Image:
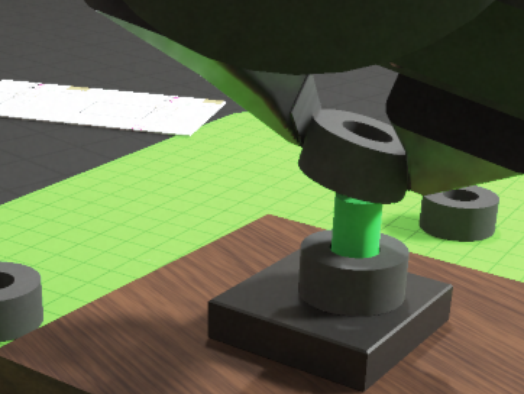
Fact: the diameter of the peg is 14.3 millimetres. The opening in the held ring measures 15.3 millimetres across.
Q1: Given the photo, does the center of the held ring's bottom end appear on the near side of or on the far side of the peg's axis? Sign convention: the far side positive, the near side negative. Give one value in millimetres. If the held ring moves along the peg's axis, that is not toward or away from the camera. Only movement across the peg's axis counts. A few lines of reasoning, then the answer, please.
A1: Bottom at [350, 179], peg at [359, 195]
Gap along the axis ≈ 5.0 mm
Pushed straight on, it lands at [349, 195]
Its miss has a component of 0.9 px to the near side
Scale that way ≈ 1.13 px/mm
Offset = 0.9 / 1.13 = 0.8 mm
Final answer: -0.8
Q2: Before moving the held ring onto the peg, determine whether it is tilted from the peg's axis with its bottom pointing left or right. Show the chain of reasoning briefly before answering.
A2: Bottom at [350, 179]
10 mm back along its center line: [361, 147]
If it were straight, that would be at [353, 146]
The difference has a component of 8.6 px right
At about 3.49 px/mm, that's 8.6 / 3.49 = 2.5 mm
Its top leans asin(2.5 / 10) = 14° that way, so its bottom points left
Final answer: Left
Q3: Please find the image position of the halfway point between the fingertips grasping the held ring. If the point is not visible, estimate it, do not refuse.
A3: [364, 150]
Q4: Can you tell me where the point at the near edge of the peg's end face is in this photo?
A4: [358, 203]
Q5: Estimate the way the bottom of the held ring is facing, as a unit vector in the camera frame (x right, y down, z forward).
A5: [-0.28, 0.86, 0.44]
